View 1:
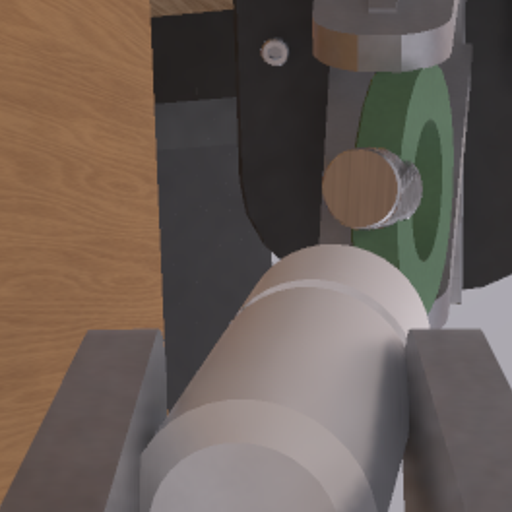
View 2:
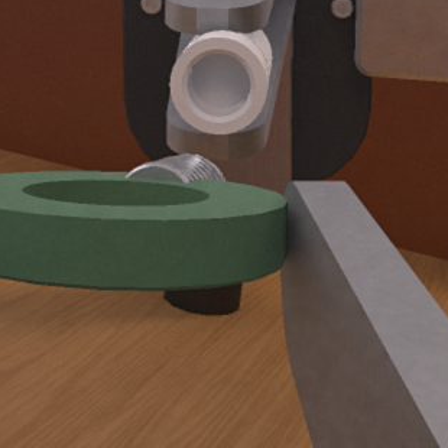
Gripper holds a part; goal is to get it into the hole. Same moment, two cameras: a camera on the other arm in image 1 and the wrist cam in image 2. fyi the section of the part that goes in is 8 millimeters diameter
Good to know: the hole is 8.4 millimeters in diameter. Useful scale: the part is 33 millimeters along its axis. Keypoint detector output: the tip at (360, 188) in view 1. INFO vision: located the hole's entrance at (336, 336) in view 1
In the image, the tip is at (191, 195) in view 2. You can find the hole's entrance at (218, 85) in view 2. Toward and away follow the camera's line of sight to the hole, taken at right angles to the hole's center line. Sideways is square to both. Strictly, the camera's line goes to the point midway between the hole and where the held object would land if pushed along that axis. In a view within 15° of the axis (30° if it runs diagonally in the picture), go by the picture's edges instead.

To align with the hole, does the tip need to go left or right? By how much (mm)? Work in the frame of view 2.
0 mm
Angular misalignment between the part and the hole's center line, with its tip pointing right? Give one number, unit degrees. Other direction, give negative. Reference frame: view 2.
13
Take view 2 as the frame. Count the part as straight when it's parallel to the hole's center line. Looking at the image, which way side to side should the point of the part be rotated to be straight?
Left
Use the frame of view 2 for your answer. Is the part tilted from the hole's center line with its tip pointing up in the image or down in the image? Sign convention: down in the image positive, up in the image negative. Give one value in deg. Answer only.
7
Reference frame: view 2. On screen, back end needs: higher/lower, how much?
Lower, 7°
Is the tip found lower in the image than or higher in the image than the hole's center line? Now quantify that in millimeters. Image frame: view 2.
lower, 4 mm
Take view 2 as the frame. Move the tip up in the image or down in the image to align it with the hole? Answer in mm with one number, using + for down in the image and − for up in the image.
-4
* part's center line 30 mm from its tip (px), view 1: (427, 188)
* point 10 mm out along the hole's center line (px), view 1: (356, 291)
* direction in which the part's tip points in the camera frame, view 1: [-0.29, -0.09, -0.95]
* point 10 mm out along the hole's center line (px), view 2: (212, 99)
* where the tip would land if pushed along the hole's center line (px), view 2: (220, 115)
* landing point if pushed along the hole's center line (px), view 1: (279, 329)
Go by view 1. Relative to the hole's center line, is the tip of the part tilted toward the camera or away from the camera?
toward
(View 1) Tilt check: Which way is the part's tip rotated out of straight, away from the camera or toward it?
The tip is rotated 9° toward the camera.
